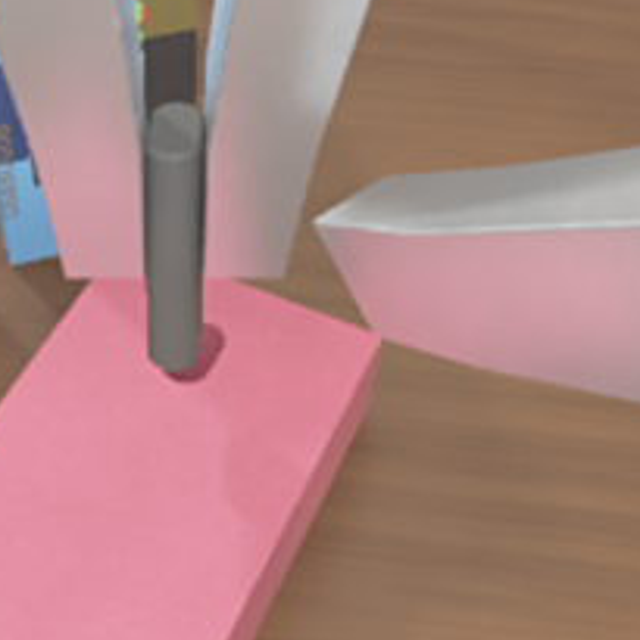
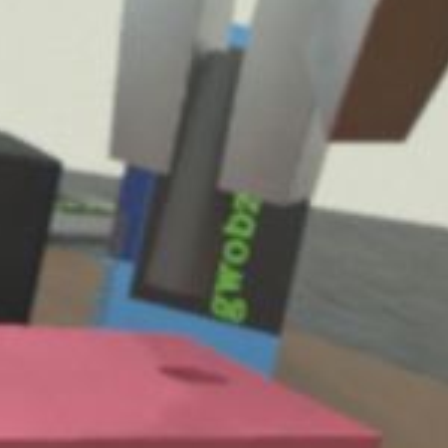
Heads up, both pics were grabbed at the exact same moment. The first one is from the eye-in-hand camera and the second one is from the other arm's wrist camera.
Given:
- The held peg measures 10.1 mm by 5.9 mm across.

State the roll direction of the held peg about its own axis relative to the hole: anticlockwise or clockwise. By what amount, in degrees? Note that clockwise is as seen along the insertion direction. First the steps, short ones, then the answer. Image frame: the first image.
Across its leading end, its midline runs from (153, 341) to (196, 344)
Matched to the hole, that would run from (156, 336) to (193, 349)
So it's rolled about 20° anticlockwise
=> Anticlockwise, 20°

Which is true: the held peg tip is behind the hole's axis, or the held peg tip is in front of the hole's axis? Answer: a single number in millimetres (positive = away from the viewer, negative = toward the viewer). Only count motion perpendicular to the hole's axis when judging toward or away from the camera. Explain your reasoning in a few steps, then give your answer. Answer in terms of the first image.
The first image: leading end at (174, 343), hole at (193, 351)
The second image: leading end at (174, 293), hole at (193, 374)
Let g be the gap along the axis, d the offset away from the first image's camera, and s the offset to the right in the first image
s ≈ -2.2 mm
In the first image it looks 0.9 mm out along the axis: 0.61 g + 0.79 d + 0.01 s = 0.9
In the second image it looks 9.1 mm out along the axis: 0.97 g + 0.23 d - 0.08 s = 9.1
Solving: g = 10.9 mm, d = -7.3 mm
=> -7.3

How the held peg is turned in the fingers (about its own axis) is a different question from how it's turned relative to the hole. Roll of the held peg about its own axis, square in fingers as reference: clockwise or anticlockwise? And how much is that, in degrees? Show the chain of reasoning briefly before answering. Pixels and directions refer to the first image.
Across its leading end, its midline runs from (153, 341) to (196, 344)
Square in the fingers, that would run from (153, 343) to (196, 343)
So it's rolled about 7° clockwise
=> Clockwise, 7°

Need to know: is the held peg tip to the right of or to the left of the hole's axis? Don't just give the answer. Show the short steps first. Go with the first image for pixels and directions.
Leading end at (174, 343), hole at (193, 351)
Gap along the axis ≈ 10.8 mm
Pushed straight in, it lands at (174, 397)
Its miss has a component of 18.1 px to the left
Scale that way ≈ 8.07 px/mm
Offset = 18.1 / 8.07 = 2.2 mm
=> Left

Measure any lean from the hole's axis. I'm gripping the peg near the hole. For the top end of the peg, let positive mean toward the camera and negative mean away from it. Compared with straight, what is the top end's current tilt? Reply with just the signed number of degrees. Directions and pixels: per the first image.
-7

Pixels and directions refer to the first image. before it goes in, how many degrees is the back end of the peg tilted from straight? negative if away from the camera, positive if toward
-7°

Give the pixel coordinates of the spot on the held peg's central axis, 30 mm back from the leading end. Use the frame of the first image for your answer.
(174, 132)

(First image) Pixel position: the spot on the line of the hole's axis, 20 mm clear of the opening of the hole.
(195, 244)

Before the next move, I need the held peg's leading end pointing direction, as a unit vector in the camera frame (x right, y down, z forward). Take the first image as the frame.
[0.00, 0.79, 0.62]

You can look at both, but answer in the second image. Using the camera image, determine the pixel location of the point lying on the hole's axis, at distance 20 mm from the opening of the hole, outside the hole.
(227, 224)

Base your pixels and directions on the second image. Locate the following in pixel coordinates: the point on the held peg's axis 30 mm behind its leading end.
(236, 62)

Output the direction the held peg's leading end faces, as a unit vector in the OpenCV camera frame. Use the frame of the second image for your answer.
[-0.27, 0.96, -0.06]

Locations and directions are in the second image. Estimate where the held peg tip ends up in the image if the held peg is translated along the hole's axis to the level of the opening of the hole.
(156, 376)

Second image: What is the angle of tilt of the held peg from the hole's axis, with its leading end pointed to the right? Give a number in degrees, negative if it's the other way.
-2
